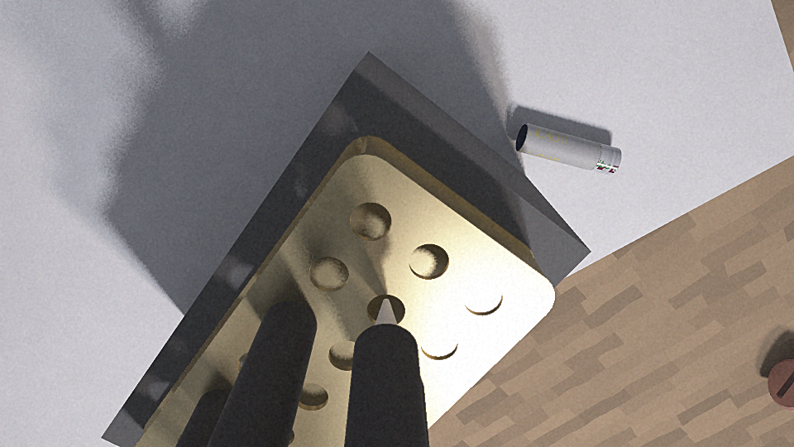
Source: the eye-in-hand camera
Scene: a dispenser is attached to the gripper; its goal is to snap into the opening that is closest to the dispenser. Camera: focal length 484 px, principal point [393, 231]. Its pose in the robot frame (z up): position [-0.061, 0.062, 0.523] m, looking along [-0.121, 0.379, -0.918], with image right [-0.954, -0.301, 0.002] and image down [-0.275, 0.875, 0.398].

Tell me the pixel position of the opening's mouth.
[386, 311]
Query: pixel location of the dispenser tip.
[386, 301]
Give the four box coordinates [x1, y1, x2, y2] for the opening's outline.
[366, 294, 405, 327]
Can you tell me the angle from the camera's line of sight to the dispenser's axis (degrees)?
32 degrees
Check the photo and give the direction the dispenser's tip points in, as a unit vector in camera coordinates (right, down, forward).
[-0.01, -0.41, 0.91]
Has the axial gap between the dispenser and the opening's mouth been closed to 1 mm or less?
Yes
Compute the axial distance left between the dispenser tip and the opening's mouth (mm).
0.2 mm
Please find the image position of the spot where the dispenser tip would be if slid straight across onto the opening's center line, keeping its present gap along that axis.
[386, 311]
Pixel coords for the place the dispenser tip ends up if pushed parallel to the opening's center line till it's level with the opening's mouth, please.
[386, 301]
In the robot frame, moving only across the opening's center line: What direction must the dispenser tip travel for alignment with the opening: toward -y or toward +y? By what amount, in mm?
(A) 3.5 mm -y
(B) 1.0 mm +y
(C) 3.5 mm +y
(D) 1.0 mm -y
C
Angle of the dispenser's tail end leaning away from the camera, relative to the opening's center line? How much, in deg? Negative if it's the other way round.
1
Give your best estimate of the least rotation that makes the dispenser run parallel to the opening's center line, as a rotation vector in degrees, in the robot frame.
[0, 1, 0]
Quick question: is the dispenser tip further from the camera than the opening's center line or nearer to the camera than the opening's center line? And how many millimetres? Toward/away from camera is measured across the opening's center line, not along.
Nearer, 3.7 mm
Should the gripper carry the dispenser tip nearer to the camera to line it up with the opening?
No
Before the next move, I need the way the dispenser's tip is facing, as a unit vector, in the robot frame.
[0.01, -0.01, -1.00]
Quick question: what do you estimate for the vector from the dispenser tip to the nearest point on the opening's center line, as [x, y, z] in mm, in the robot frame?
[-1.0, 3.5, 0.0]
